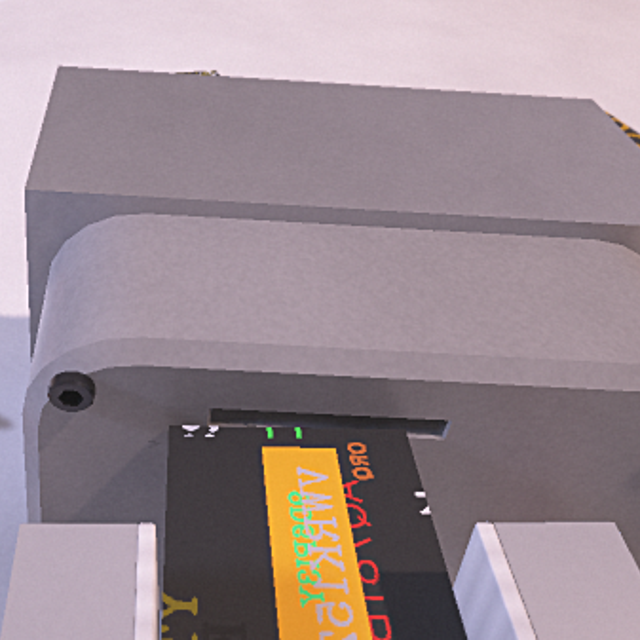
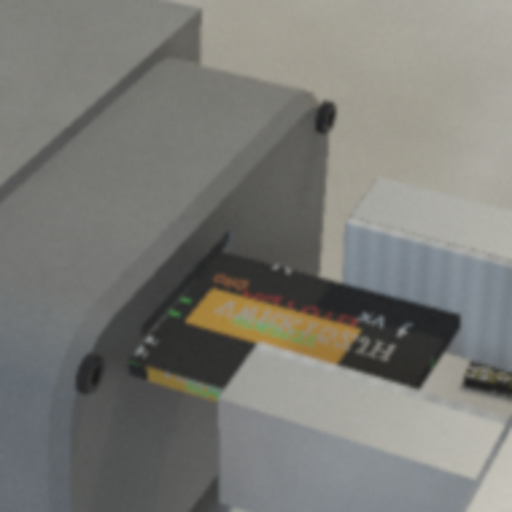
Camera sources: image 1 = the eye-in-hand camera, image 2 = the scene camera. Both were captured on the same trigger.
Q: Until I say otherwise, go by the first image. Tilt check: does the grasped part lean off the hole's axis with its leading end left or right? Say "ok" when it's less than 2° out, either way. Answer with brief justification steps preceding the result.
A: Leading end at (285, 433)
20 mm back along its center line: (310, 629)
If it were straight, that would be at (316, 635)
The difference has a component of 4.7 px left
At about 12.42 px/mm, that's 4.7 / 12.42 = 0.4 mm
Its back end leans asin(0.4 / 20) = 1° that way, so its leading end points right
Final answer: ok

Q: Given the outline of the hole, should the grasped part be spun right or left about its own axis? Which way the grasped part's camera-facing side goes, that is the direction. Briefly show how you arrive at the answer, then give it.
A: Across its leading end, its midline runs from (168, 430) to (403, 435)
Matched to the hole, that would run from (169, 424) to (401, 441)
So it's rolled about 5° left
Final answer: Right

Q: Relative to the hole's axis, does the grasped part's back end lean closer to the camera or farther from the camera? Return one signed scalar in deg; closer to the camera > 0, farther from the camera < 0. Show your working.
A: If it were straight, the grasped part would be seen about 52° from end-on
It's seen about 49° from end-on
Its back end leans 52 - 49 = 3° closer to the camera, so its leading end points farther from the camera
Final answer: 3

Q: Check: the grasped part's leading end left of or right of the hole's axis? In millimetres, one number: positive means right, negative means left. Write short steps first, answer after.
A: Leading end at (285, 433), hole at (328, 424)
Gap along the axis ≈ 0.5 mm
Pushed straight in, it lands at (284, 428)
Its miss has a component of 44.1 px left
Scale that way ≈ 9.8 px/mm
Offset = 44.1 / 9.8 = 4.5 mm
Final answer: -4.5
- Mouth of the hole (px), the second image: (188, 284)
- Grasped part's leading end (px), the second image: (175, 310)
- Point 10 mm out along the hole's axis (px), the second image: (262, 306)
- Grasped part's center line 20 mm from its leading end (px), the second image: (326, 353)
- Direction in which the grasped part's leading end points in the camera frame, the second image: [-0.86, -0.23, 0.46]
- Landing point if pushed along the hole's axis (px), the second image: (172, 309)
